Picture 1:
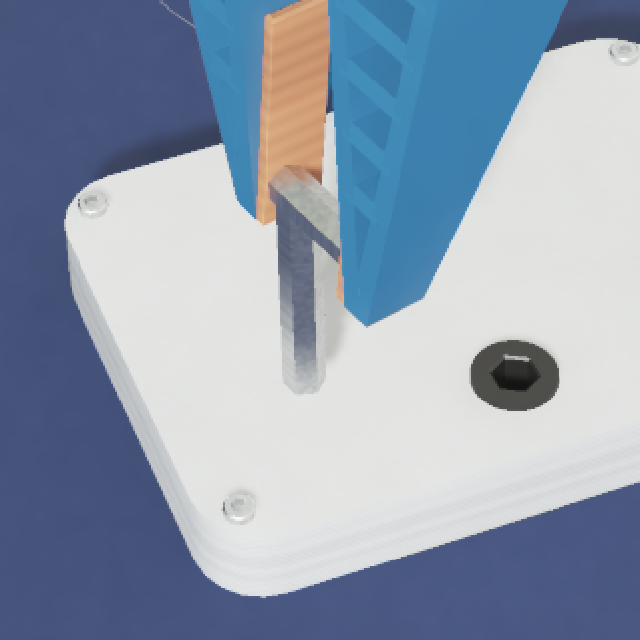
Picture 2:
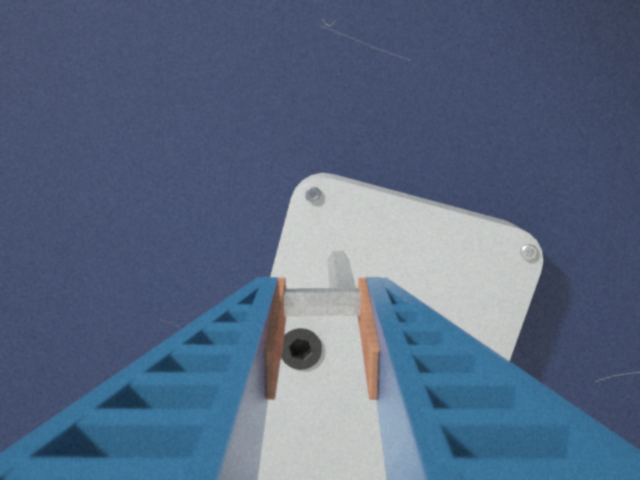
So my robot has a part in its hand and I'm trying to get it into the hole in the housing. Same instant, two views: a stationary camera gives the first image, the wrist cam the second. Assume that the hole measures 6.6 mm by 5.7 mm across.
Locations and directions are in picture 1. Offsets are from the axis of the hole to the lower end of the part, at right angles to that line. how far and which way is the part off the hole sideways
29.1 mm left

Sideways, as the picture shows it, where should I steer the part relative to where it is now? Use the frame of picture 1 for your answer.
Further right

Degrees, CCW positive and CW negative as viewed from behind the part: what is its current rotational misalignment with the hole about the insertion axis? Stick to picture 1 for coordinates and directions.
15°

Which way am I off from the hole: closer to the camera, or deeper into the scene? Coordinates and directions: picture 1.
Closer to the camera.
